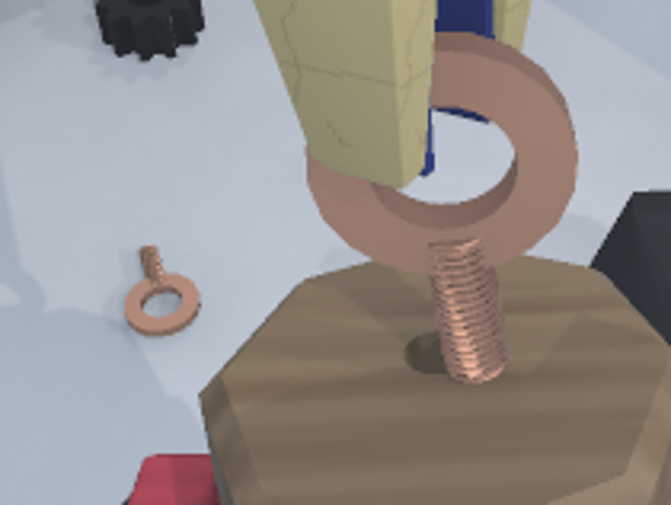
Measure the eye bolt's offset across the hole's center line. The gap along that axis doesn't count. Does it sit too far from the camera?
No.
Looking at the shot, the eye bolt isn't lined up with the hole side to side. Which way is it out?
Right
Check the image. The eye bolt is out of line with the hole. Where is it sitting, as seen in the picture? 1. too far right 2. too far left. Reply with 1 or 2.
1
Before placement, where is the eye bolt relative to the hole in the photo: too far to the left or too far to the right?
It's too far to the right.
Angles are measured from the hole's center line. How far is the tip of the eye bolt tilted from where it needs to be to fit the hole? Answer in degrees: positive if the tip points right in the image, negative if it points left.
+5°
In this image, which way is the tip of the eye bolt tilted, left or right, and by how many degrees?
Right, 5 degrees
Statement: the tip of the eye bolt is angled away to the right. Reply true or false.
true
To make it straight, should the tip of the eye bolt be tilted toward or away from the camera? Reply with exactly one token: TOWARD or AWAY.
TOWARD
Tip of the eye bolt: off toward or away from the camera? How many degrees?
Away, 4°
